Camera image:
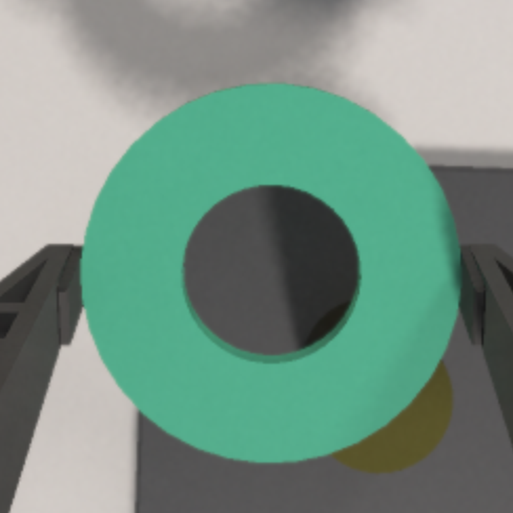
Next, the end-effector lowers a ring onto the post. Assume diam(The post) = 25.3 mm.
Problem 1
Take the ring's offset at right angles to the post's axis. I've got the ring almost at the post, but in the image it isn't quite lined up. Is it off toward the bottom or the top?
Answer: top
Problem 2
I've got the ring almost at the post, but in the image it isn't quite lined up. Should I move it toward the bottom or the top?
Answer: bottom
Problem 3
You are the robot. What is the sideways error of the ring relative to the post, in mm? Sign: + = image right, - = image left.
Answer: -18.5 mm
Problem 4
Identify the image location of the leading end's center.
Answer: (271, 268)
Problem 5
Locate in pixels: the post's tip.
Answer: (379, 400)
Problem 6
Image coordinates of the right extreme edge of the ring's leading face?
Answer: (456, 268)
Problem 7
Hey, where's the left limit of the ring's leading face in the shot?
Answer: (85, 268)
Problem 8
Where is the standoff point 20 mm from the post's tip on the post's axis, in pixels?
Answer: (391, 440)
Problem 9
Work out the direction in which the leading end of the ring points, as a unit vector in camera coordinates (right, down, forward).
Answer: [0.00, -0.03, 1.00]
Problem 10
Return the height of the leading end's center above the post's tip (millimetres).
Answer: 8.2 mm
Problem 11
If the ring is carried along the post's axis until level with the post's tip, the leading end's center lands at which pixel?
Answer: (271, 258)
